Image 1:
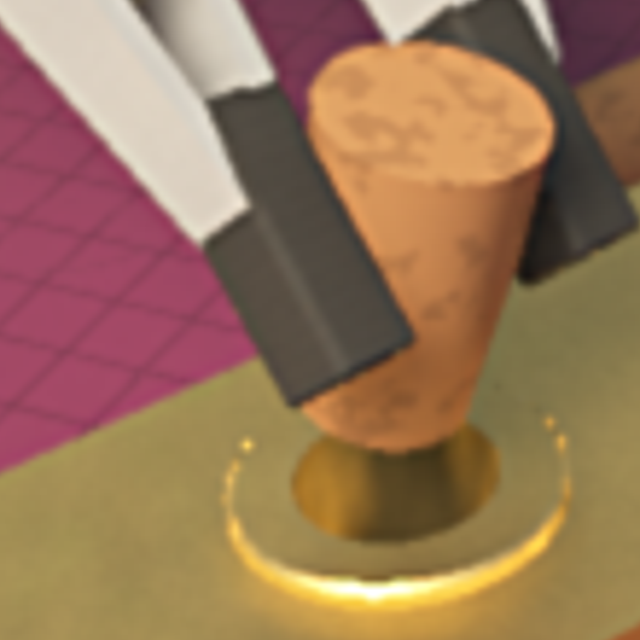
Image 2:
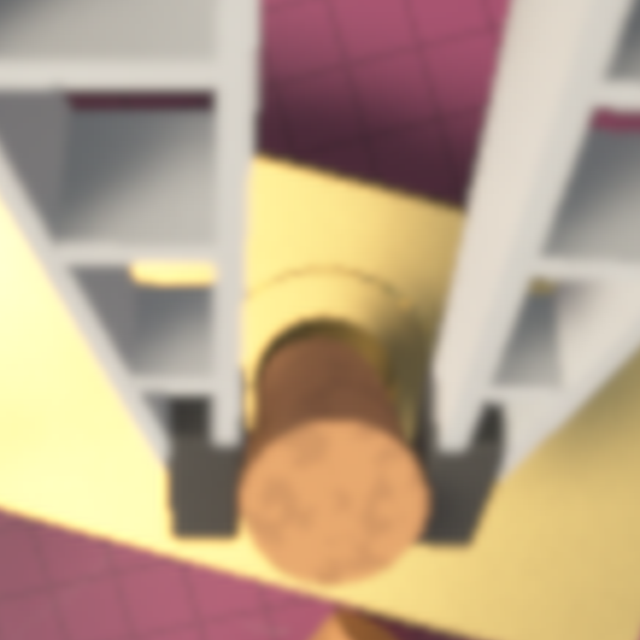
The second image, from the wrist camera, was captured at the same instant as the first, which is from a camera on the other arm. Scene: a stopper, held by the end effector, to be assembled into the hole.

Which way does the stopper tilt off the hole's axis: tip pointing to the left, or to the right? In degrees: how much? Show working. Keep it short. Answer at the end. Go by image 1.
Tip at (381, 390)
20 mm back along its center line: (423, 163)
If it were straight, that would be at (347, 151)
The difference has a component of 72.5 px to the right
At about 15.07 px/mm, that's 72.5 / 15.07 = 4.8 mm
Its tail end leans asin(4.8 / 20) = 14° that way, so its tip points to the left
Answer: Left, 14°
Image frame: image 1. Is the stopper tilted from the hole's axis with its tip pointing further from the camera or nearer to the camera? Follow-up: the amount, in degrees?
Further, 5°
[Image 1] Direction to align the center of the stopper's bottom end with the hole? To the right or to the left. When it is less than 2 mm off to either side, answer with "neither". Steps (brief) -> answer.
Tip at (381, 390), hole at (396, 474)
Gap along the axis ≈ 7.7 mm
Pushed straight in, it lands at (393, 473)
Its miss has a component of 2.8 px to the left
Scale that way ≈ 13.59 px/mm
Offset = 2.8 / 13.59 = 0.2 mm
Answer: neither
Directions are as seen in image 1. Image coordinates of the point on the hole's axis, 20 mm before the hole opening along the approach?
(364, 249)
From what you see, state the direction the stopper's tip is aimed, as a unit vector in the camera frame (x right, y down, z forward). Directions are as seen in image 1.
[-0.18, 0.72, 0.67]
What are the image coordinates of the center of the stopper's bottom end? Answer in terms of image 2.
(318, 397)
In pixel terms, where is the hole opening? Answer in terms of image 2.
(323, 387)
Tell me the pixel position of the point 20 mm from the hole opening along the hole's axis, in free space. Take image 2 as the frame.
(309, 423)
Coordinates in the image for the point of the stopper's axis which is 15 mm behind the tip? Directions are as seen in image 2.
(327, 460)
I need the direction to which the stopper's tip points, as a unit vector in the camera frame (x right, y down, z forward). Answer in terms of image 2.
[0.03, -0.44, 0.90]
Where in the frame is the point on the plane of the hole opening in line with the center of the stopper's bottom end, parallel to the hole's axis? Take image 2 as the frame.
(323, 385)
